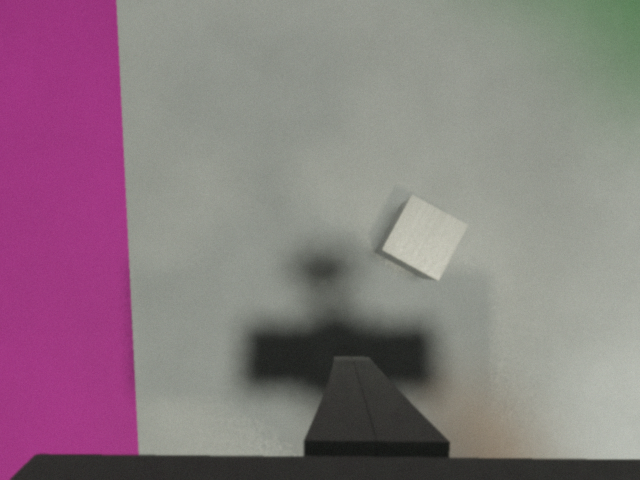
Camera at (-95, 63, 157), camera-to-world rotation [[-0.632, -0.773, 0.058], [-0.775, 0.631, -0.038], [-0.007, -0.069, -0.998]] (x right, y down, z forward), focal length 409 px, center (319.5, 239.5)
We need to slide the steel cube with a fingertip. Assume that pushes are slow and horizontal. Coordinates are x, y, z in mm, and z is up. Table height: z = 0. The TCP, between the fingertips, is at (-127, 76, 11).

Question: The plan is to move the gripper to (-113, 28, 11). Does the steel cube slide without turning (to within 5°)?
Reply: No.
